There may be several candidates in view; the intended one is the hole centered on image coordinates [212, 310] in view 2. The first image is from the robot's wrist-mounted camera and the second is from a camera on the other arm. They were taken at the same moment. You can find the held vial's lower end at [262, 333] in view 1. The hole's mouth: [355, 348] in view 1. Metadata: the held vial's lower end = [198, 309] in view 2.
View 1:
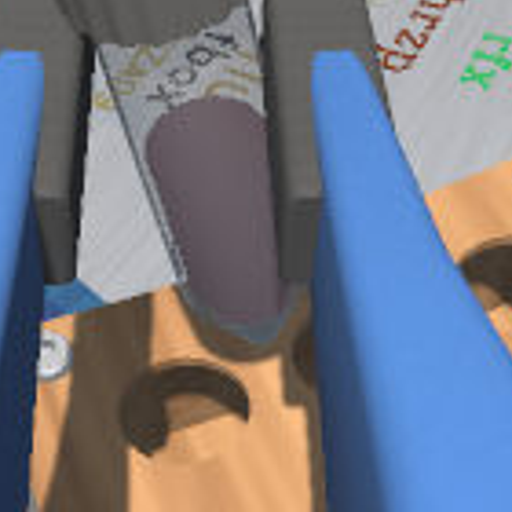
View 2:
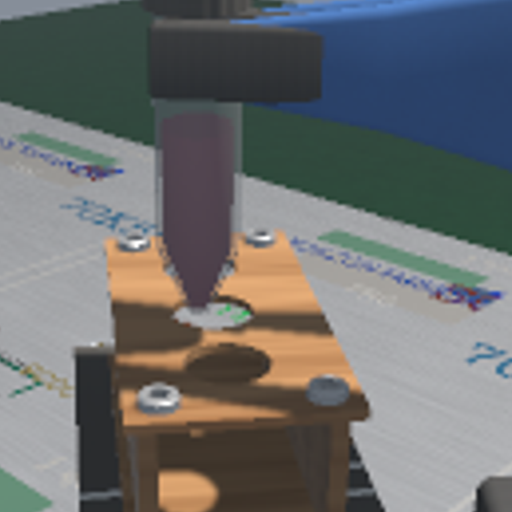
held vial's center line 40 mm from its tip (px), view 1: [189, 85]
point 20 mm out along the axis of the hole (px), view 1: [355, 242]
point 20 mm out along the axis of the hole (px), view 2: [212, 203]
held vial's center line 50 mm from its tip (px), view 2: [196, 18]
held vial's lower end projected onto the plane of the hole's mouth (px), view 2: [198, 335]
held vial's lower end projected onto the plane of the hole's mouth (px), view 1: [264, 355]
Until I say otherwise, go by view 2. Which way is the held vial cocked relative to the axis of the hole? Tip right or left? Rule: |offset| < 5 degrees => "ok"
ok
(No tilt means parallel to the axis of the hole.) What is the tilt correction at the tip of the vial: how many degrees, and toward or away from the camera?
6.0° toward the camera
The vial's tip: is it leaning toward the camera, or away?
away
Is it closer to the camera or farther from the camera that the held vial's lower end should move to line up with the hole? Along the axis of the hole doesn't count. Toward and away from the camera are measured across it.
farther
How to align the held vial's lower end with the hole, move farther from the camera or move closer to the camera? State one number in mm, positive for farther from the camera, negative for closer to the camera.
9.7
